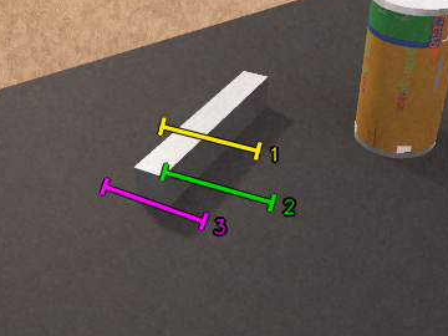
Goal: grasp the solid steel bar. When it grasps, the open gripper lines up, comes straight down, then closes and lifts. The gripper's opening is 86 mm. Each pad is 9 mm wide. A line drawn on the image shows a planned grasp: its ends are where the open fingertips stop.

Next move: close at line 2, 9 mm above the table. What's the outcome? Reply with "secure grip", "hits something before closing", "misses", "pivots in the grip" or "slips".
hits something before closing
